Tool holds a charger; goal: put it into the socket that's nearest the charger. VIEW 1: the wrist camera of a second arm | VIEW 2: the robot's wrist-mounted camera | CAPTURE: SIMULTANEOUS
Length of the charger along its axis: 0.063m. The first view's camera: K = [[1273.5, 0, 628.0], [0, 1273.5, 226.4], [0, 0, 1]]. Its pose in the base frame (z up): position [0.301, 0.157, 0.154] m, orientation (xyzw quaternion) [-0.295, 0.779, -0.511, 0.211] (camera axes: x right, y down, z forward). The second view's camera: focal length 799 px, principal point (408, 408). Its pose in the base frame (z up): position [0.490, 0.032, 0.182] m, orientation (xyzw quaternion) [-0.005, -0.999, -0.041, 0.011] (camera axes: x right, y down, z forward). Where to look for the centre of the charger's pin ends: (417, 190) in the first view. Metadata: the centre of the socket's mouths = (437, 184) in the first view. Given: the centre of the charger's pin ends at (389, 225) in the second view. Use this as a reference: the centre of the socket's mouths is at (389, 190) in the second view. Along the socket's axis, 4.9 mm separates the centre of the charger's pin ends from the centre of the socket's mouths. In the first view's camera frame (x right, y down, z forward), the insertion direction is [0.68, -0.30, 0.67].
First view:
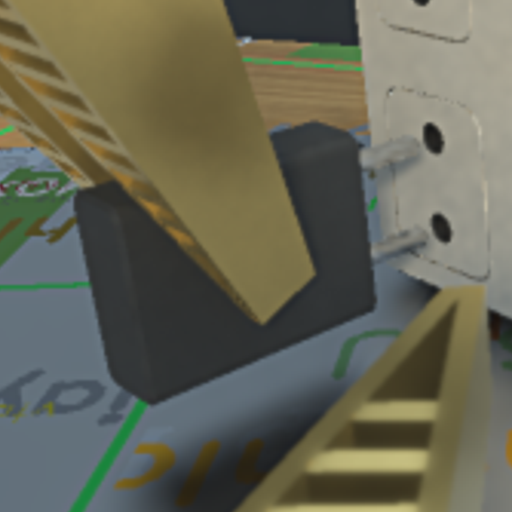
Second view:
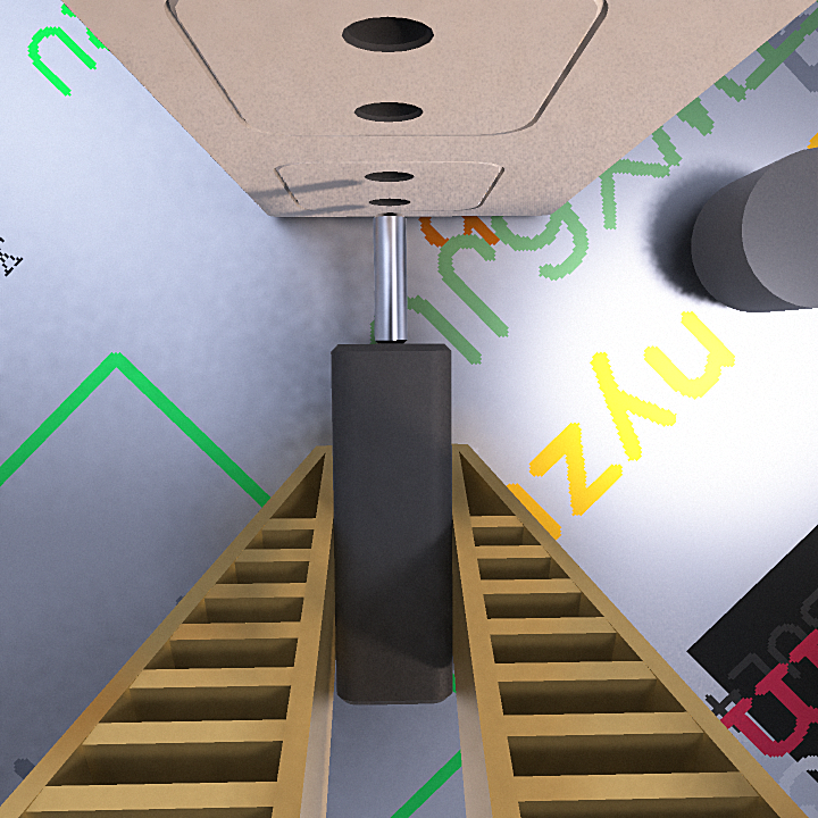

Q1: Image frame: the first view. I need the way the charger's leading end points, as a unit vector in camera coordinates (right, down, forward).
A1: [0.68, -0.30, 0.67]

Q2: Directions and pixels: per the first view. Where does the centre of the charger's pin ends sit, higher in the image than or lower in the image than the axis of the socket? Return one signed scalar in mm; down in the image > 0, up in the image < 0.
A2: 0

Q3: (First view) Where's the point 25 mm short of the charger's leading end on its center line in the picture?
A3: (310, 229)

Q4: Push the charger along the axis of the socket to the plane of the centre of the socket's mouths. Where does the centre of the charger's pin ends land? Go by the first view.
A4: (437, 183)

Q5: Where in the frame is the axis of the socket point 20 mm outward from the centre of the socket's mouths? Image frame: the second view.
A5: (391, 330)

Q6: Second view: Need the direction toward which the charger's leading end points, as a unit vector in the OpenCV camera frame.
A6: [-0.01, -1.00, -0.08]

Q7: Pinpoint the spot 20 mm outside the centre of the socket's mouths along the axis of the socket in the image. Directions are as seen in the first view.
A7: (354, 214)

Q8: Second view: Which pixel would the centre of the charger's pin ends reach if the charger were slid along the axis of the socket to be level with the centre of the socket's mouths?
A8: (389, 190)

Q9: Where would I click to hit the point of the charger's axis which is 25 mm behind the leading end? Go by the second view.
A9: (391, 398)
